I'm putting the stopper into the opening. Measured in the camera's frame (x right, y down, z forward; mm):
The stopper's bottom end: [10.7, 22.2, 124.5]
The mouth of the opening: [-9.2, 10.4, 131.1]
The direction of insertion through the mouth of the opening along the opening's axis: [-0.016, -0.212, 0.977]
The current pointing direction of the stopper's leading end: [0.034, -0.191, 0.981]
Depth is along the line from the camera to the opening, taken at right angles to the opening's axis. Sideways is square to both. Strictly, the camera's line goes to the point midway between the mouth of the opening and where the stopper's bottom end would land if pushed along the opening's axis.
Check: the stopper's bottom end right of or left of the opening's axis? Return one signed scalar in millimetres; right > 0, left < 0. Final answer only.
+19.1
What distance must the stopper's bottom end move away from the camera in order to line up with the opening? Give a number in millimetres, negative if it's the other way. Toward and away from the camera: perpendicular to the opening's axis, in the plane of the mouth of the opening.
-11.4
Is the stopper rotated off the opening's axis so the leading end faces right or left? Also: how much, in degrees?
Right, 3°
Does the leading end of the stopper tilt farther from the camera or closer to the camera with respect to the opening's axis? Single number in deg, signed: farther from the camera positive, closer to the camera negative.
+1
